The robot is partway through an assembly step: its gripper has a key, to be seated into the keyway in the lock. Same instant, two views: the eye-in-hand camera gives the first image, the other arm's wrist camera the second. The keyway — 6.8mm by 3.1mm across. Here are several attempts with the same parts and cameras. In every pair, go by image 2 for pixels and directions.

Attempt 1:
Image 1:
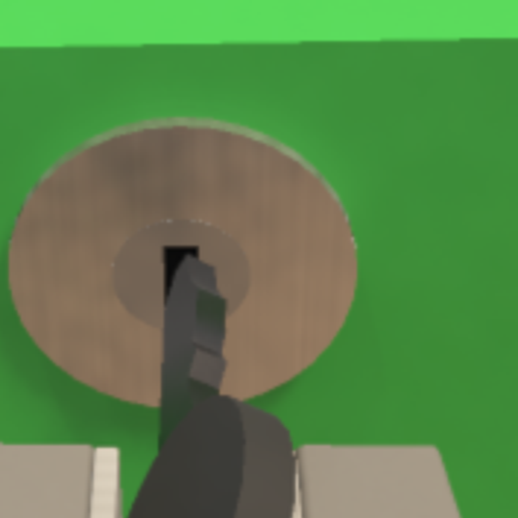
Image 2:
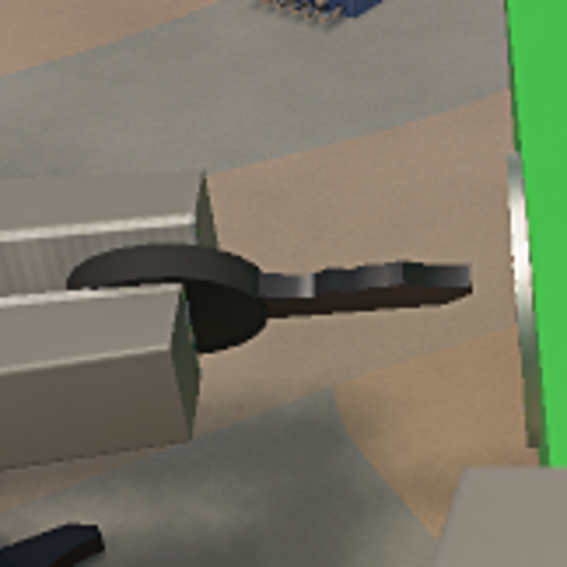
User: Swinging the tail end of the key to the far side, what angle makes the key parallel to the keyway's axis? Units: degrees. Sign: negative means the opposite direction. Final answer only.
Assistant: -1

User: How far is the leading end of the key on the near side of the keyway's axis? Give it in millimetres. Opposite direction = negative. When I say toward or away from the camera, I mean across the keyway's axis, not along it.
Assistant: 3.4

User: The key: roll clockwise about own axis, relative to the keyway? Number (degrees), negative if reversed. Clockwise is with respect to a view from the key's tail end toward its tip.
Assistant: 29

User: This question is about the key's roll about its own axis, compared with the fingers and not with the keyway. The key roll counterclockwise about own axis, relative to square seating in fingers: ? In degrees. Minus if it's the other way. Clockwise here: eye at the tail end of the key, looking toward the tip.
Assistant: -29

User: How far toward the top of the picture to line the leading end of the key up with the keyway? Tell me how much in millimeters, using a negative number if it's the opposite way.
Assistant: -2.5

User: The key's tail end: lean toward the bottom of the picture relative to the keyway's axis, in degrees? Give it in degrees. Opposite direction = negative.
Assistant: 0
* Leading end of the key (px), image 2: (471, 278)
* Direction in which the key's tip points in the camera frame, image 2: [0.99, -0.07, 0.09]

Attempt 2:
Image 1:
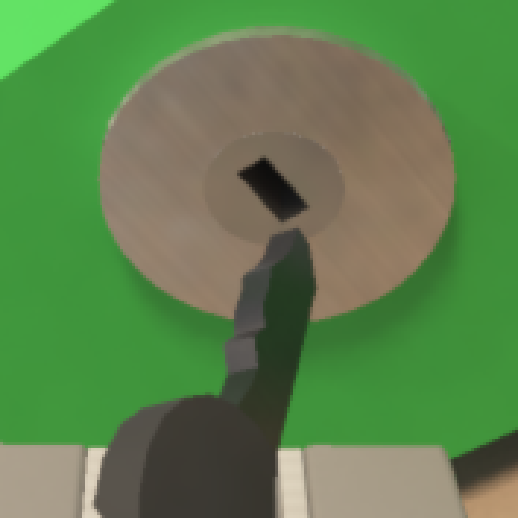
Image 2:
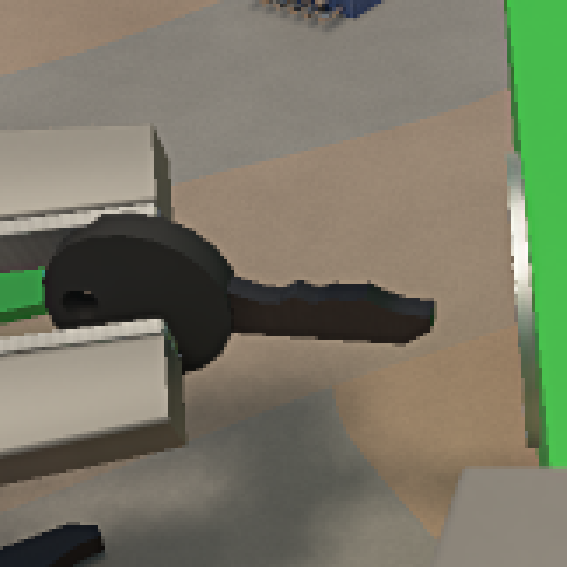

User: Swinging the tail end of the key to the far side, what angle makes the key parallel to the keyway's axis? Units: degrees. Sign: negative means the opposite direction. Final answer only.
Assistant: -8

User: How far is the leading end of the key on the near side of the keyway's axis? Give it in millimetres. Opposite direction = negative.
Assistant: 1.5

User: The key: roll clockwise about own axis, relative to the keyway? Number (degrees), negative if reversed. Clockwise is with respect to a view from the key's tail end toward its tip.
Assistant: 6

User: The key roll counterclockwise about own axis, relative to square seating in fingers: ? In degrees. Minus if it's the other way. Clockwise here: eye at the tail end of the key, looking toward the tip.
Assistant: 32

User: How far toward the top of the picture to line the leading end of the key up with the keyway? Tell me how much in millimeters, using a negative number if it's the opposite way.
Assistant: 1.0

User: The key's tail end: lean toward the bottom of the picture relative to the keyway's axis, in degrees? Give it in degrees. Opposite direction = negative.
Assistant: -8
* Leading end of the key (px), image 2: (433, 315)
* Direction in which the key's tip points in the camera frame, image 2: [1.00, 0.06, -0.04]
